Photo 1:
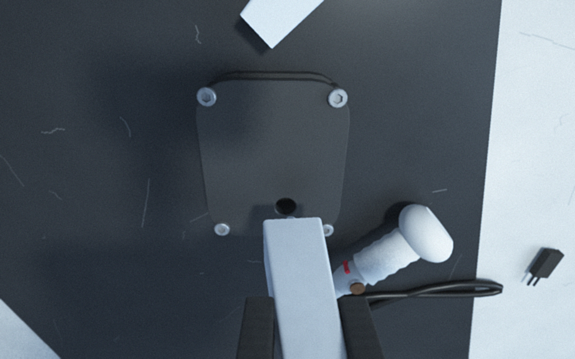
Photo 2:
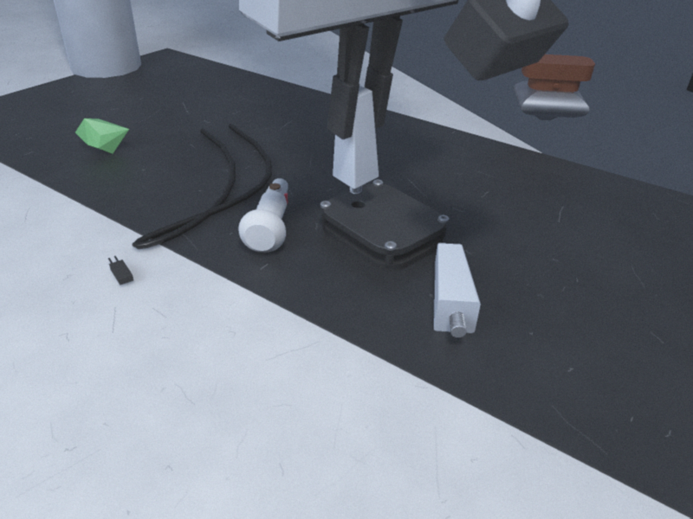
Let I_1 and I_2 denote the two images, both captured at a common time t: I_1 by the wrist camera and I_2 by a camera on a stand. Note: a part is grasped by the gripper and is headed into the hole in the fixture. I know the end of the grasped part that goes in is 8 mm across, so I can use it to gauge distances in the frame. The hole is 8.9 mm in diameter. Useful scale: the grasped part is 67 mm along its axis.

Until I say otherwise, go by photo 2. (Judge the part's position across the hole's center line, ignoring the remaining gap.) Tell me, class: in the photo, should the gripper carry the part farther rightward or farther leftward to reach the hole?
It should carry it farther rightward.

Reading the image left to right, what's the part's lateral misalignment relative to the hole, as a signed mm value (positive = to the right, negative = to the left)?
-1.9 mm

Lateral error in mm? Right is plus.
-1.9 mm

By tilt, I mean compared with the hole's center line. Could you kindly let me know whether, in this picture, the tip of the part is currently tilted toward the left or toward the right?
The tip is tilted toward the right.

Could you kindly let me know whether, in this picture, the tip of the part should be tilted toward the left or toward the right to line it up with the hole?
The tip should be tilted toward the left.

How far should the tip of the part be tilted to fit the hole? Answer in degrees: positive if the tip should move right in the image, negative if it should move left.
-2°

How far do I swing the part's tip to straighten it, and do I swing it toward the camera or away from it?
5°, toward the camera
